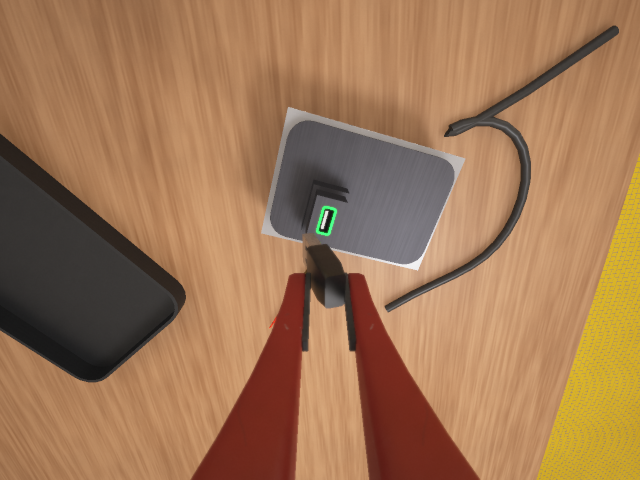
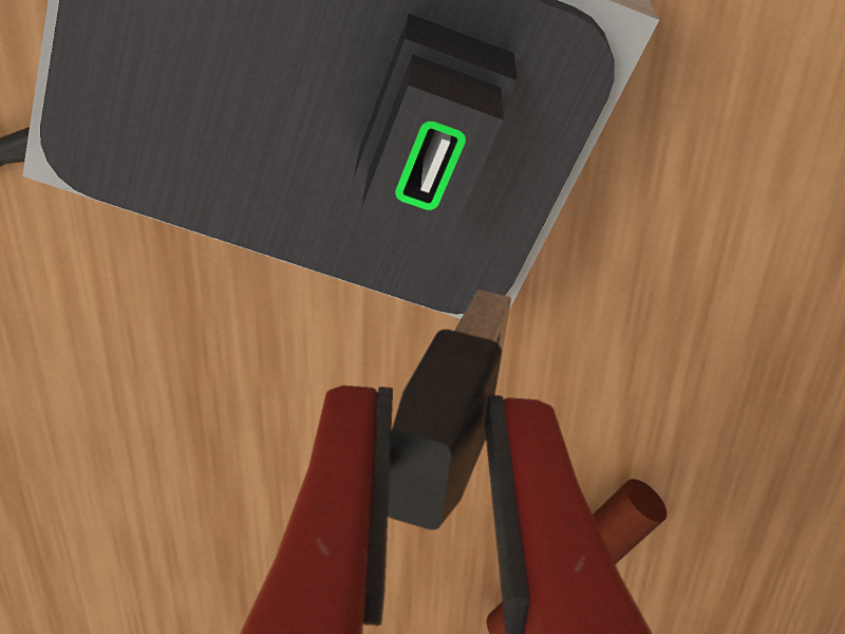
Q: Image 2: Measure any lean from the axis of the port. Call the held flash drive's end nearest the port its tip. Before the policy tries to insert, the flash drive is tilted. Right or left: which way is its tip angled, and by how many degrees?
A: Right, 15 degrees
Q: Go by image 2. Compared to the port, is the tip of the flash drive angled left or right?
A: Right.
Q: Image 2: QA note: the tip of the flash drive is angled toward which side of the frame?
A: Right
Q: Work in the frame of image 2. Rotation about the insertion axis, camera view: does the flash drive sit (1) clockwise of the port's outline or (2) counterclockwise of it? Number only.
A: 2
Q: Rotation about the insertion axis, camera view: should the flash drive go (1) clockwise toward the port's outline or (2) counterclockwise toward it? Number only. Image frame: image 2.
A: 1
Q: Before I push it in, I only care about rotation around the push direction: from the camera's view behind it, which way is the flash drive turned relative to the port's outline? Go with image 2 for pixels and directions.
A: Counterclockwise
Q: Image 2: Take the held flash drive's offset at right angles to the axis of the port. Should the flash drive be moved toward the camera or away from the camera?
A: toward the camera
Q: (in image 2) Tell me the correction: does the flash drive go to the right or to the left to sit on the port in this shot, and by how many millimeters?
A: To the left, 8.6 millimeters
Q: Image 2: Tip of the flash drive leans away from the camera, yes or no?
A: Yes
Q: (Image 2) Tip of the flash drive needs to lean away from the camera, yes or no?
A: No
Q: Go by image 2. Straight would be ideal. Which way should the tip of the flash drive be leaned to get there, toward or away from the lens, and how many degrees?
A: Toward the lens, 5°
